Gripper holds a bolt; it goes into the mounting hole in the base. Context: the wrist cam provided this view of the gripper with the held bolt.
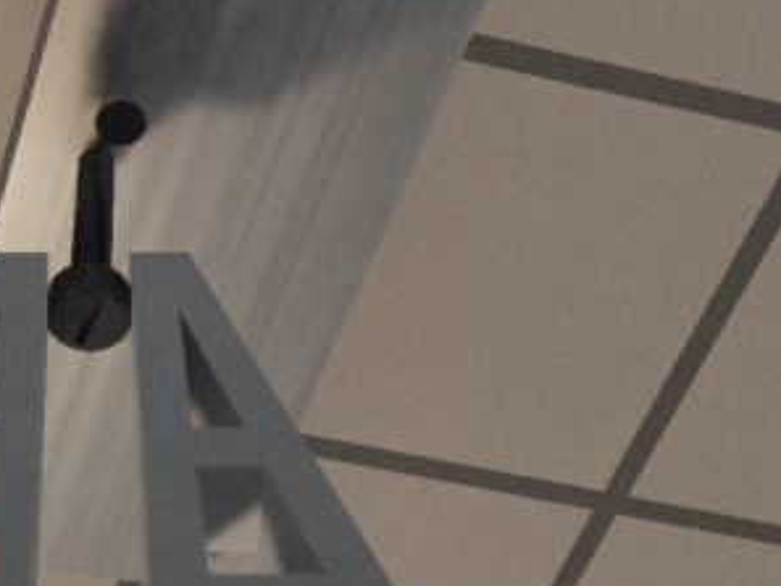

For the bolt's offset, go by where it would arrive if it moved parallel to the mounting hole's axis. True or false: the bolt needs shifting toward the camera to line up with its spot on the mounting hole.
True
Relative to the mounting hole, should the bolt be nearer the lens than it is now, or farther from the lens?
Nearer
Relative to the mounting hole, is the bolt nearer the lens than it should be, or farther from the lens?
Farther
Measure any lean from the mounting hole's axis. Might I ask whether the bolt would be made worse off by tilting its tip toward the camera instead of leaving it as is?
Yes
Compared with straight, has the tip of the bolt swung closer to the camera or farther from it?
closer
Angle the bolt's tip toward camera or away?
away
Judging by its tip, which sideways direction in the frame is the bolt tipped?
Right
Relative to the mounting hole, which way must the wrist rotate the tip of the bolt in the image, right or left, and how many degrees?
Left, 1.9 degrees
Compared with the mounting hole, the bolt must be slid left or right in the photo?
Right
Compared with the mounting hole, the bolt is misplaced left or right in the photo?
Left
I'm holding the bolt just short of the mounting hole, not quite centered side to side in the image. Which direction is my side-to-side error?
Leftward.
